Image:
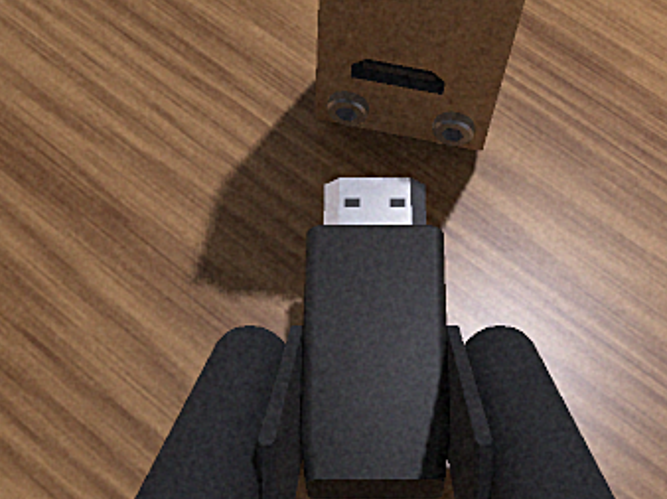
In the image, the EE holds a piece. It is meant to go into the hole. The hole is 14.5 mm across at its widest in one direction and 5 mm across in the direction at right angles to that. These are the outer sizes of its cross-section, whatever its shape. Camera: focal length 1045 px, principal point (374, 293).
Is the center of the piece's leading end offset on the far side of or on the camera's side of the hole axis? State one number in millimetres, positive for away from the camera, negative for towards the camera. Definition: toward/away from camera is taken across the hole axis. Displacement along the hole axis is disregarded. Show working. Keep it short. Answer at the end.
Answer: Tip at (374, 185), hole at (398, 75)
Gap along the axis ≈ 22.4 mm
Pushed straight in, it lands at (401, 63)
Its miss has a component of 13.2 px towards the camera
Scale that way ≈ 4.31 px/mm
Offset = 13.2 / 4.31 = 3.1 mm
=> -3.1
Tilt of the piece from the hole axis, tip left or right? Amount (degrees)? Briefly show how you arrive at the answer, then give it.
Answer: Tip at (374, 185)
30 mm back along its center line: (374, 384)
If it were straight, that would be at (332, 379)
The difference has a component of 43.0 px right
At about 7.87 px/mm, that's 43.0 / 7.87 = 5.5 mm
Its tail end leans asin(5.5 / 30) = 11° that way, so its tip points left
=> left, 11°
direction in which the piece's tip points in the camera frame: [0.00, -0.89, 0.45]
